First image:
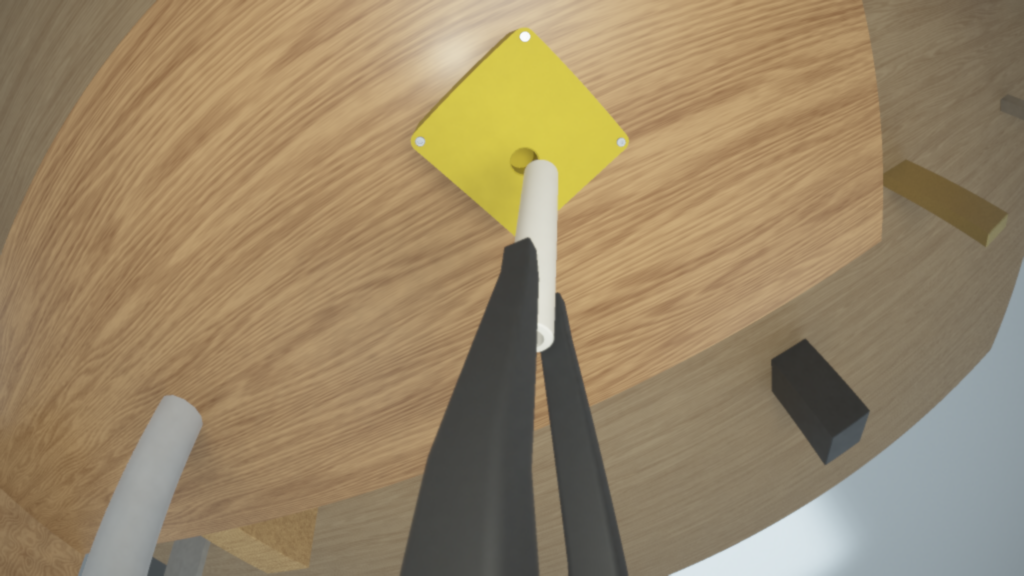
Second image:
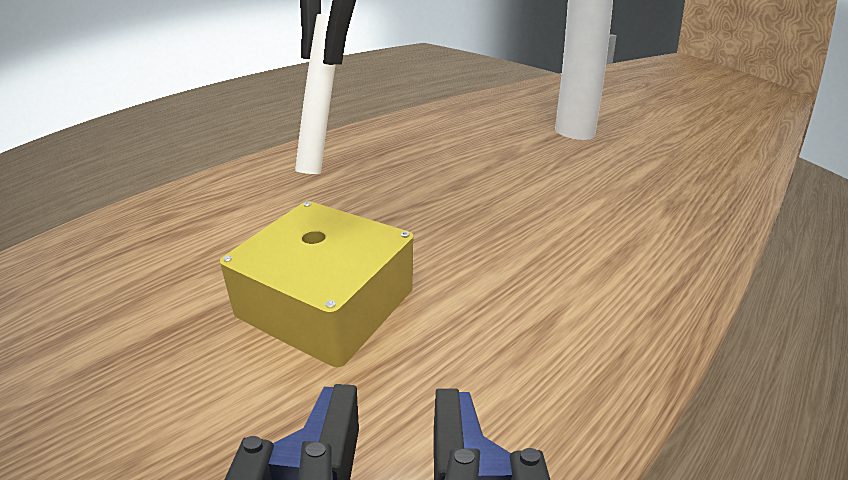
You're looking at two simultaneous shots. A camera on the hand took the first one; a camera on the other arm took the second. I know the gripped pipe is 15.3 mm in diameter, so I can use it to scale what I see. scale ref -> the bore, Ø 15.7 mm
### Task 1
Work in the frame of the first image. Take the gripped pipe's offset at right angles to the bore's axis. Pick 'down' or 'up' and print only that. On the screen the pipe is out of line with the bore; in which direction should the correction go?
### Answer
down
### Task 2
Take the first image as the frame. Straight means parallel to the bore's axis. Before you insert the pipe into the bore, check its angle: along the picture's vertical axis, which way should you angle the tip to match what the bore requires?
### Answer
Down
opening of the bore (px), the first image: x=524, y=161
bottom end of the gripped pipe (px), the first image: x=541, y=174
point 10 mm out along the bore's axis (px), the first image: x=527, y=166
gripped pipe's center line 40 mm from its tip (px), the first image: x=536, y=228
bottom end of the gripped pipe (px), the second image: x=308, y=171
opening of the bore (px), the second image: x=313, y=236
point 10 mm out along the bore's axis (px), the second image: x=312, y=223
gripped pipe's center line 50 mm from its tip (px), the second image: x=319, y=86
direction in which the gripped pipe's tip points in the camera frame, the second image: [-0.15, 0.96, 0.25]
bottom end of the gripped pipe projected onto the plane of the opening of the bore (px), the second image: x=315, y=241
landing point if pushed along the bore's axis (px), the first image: x=524, y=150
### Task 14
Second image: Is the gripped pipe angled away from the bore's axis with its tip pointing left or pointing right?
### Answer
left
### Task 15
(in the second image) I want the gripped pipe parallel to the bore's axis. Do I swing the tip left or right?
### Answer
right
